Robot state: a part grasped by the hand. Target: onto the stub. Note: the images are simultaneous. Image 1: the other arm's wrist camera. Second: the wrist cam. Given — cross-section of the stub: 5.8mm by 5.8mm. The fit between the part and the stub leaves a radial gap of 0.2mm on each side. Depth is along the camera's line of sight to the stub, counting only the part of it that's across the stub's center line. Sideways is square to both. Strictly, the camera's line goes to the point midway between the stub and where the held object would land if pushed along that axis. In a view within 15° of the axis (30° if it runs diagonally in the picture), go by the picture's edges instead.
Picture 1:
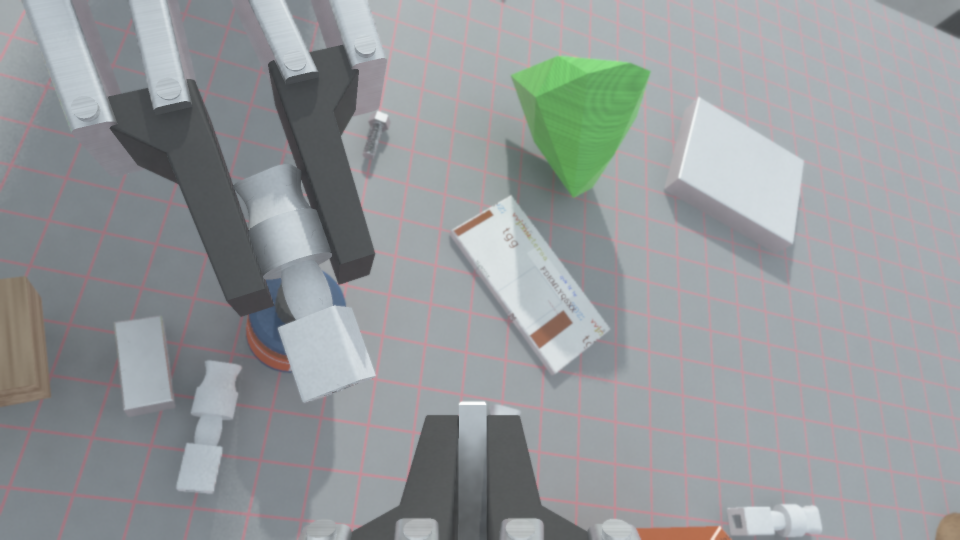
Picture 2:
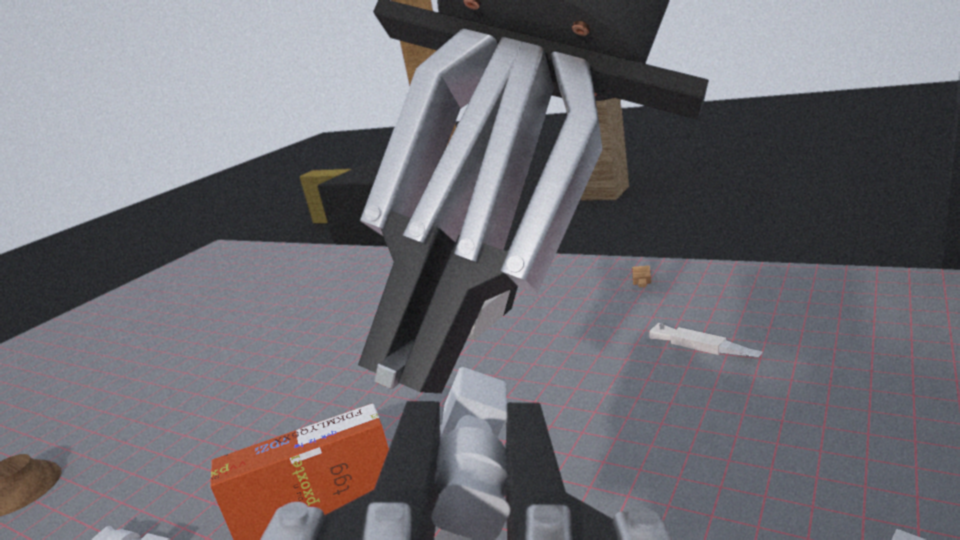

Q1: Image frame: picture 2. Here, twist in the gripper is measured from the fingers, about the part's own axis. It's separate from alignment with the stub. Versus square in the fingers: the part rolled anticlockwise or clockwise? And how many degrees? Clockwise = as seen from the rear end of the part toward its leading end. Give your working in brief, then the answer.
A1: Across its leading end, its midline runs from (451, 386) to (497, 402)
Square in the fingers, that would run from (450, 393) to (499, 394)
So it's rolled about 20° clockwise
=> clockwise, 20°
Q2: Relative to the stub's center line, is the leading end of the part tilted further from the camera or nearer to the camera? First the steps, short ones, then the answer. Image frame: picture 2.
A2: Leading end at (474, 394)
30 mm back along its center line: (472, 460)
If it were straight, that would be at (423, 449)
The difference has a component of 24.1 px nearer to the camera
At about 3.77 px/mm, that's 24.1 / 3.77 = 6.4 mm
Its rear end leans asin(6.4 / 30) = 12° that way, so its leading end points further from the camera
=> further
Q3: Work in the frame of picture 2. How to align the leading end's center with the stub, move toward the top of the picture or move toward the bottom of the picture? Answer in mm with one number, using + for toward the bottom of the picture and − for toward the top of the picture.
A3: -19.4
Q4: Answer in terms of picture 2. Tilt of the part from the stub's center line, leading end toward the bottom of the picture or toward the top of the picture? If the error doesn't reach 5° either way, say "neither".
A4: up
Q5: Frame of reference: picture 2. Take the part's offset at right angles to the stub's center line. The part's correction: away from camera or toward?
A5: Away from the camera.
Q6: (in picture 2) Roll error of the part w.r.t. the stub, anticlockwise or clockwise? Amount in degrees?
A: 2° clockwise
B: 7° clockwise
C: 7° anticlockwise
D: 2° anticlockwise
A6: B
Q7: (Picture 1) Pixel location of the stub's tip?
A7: (472, 401)
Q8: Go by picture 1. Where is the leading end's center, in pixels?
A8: (341, 389)
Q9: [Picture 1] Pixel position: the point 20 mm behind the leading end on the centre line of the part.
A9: (309, 299)
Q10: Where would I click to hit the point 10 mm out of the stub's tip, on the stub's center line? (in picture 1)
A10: (472, 355)
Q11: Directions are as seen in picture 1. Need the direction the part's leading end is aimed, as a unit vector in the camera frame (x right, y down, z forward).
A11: [0.36, 0.93, -0.12]
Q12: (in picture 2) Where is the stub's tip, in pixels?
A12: (384, 377)
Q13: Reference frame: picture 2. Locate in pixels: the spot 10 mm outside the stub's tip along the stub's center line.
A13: (365, 391)
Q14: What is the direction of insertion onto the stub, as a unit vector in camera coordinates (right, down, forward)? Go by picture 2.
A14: [0.36, -0.23, 0.90]
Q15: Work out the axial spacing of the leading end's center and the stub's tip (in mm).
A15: 2.7 mm
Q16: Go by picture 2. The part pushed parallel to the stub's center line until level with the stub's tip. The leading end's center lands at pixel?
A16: (478, 390)
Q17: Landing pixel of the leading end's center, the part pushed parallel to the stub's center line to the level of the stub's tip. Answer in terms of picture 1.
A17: (340, 402)
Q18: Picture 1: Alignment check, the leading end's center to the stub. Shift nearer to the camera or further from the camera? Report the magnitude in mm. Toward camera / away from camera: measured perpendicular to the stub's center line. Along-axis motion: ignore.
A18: further, 4.8 mm
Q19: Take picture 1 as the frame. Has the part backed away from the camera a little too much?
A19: No
